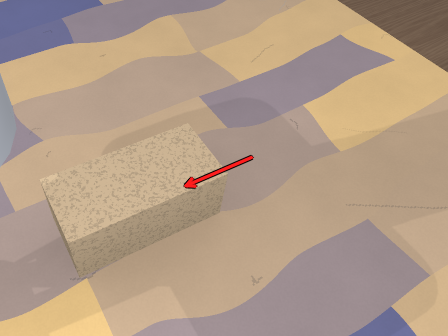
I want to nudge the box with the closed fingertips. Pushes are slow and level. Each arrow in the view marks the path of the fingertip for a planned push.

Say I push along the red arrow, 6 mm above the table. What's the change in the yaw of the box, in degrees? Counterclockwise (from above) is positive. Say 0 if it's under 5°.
0
